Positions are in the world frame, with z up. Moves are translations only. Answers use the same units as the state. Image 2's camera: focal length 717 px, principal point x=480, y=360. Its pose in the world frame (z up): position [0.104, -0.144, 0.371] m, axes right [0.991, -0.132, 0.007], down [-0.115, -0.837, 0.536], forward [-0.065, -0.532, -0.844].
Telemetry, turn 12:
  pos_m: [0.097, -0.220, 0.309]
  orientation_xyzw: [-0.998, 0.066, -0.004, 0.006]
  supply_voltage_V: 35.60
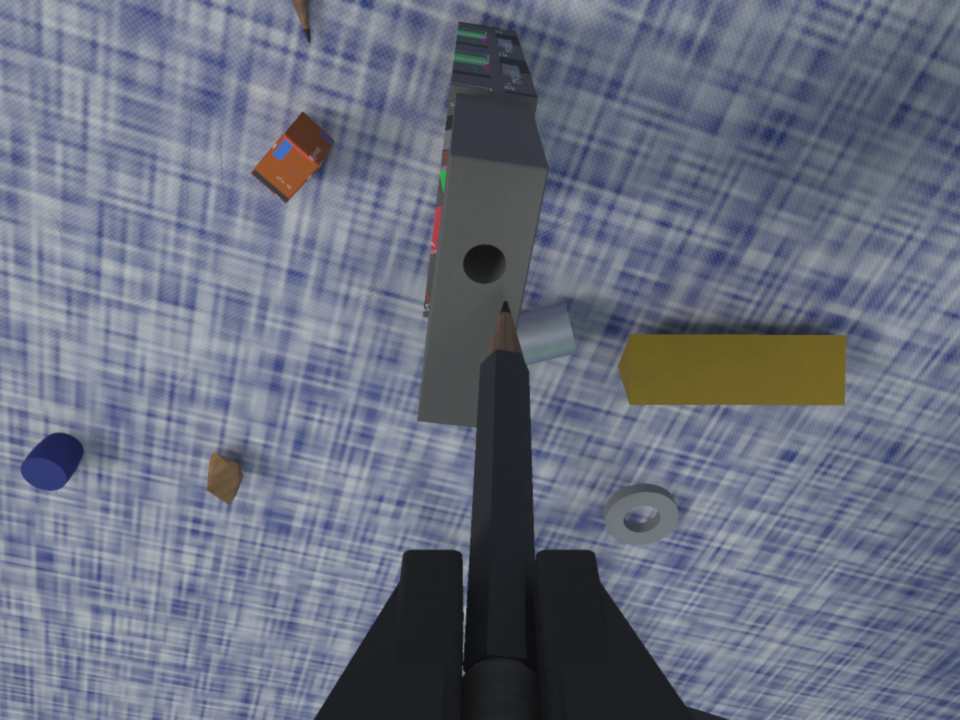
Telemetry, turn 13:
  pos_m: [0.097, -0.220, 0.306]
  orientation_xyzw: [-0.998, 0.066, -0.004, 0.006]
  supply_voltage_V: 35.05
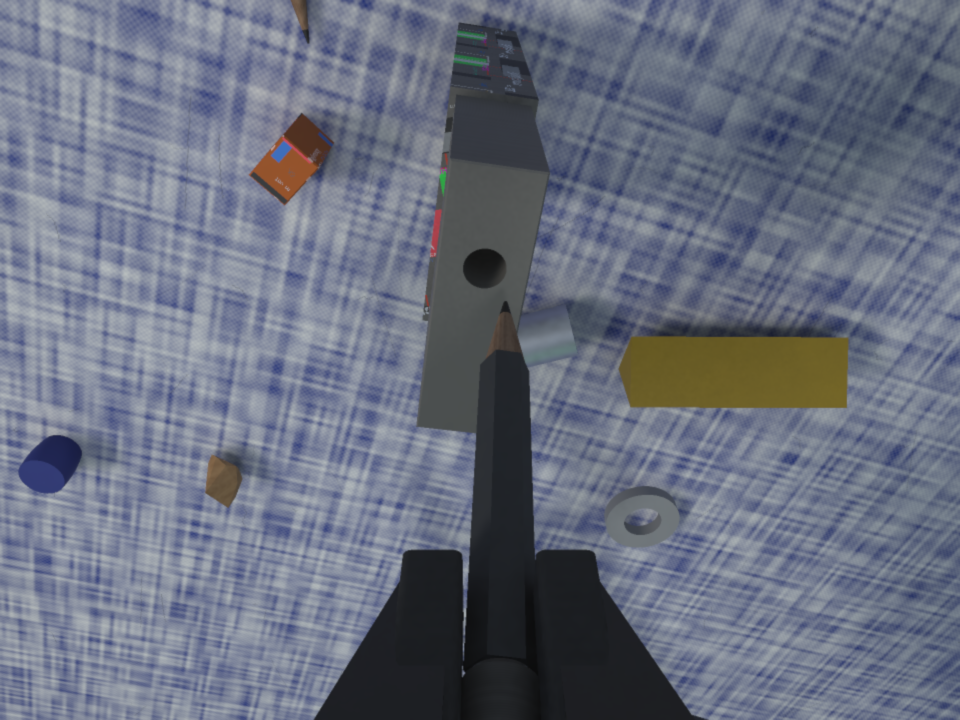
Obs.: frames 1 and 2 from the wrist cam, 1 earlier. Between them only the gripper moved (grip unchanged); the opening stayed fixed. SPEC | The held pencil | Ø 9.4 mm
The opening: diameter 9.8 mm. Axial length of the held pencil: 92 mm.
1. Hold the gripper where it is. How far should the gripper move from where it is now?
[0.000, 0.000, 0.000]
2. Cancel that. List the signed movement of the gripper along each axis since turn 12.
[0.000, 0.000, -0.003]
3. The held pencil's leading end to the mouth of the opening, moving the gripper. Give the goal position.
[0.093, -0.217, 0.295]
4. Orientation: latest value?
[-0.998, 0.066, -0.004, 0.006]
